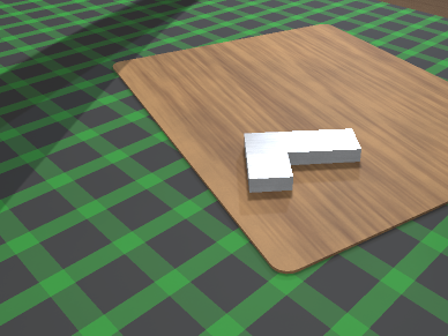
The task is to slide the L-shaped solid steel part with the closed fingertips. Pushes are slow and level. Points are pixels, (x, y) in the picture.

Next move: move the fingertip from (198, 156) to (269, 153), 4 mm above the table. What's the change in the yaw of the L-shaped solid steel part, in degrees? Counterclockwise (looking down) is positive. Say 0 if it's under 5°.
0
